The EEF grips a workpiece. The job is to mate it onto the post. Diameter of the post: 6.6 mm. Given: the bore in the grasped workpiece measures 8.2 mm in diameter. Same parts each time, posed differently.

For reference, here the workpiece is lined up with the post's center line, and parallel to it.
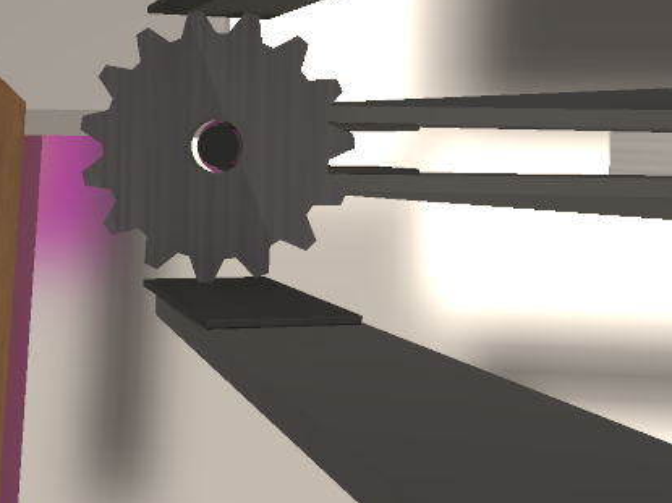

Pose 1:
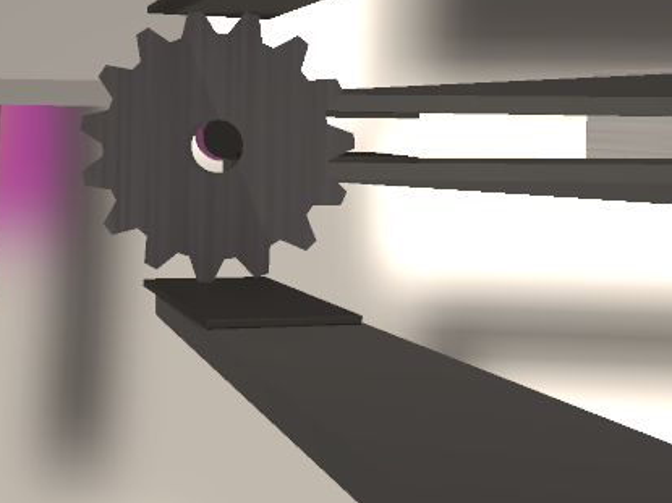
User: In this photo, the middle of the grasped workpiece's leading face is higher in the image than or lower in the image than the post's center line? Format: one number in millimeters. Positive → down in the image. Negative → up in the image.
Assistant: 1.4
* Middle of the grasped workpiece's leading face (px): (217, 146)
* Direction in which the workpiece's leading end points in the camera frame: [0.12, 0.01, 0.99]
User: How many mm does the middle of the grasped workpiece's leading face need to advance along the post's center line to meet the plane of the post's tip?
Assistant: Can't tell exactly from nearly end-on: roughly 0 to 6 mm. A look from the side would settle it.

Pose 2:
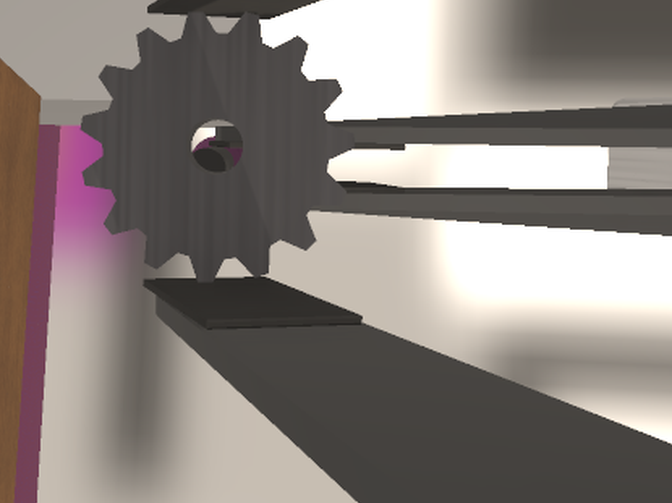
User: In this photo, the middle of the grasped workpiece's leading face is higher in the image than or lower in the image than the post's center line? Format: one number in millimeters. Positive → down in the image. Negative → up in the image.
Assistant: -3.7
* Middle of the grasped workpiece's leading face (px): (217, 146)
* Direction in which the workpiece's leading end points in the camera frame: [0.12, 0.01, 0.99]
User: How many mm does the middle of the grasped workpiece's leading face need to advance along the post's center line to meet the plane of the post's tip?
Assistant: Can't tell exactly from nearly end-on: roughly 0 to 11 mm. A look from the side would settle it.
